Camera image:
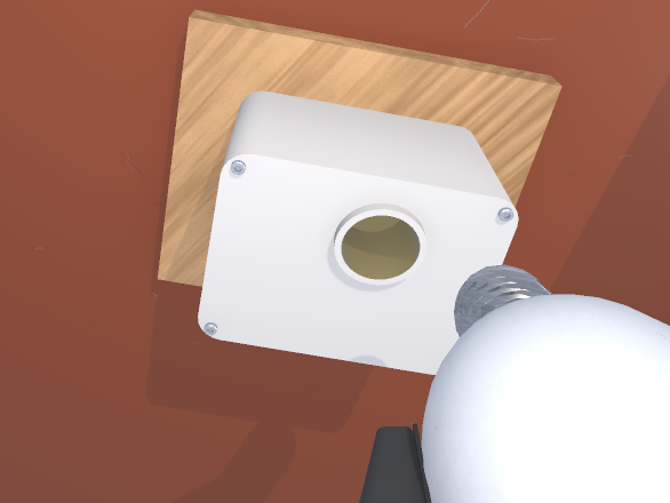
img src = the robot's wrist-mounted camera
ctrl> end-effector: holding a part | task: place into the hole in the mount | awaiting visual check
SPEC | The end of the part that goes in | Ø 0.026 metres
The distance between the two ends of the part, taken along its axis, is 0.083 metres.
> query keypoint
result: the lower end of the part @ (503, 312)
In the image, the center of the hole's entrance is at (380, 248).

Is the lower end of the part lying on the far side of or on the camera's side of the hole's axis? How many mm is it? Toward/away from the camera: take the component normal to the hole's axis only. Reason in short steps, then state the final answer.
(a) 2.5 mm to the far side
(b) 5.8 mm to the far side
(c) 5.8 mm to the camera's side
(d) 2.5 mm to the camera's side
Leading end at (503, 312), hole at (380, 248)
Gap along the axis ≈ 41.8 mm
Pushed straight in, it lands at (462, 214)
Its miss has a component of 14.4 px towards the camera
Scale that way ≈ 2.47 px/mm
Offset = 14.4 / 2.47 = 5.8 mm
Answer: c

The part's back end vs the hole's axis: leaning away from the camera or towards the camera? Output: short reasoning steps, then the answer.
If it were straight, the part would be seen about 47° from end-on
It's seen about 26° from end-on
Its back end leans 47 - 26 = 21° towards the camera, so its leading end points away from the camera
Answer: Towards
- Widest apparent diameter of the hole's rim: 79 px
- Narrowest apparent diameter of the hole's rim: 64 px
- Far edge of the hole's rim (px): (390, 278)
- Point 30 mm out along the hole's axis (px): (392, 317)
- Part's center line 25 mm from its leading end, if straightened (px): (541, 402)
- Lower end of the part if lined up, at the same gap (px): (398, 352)
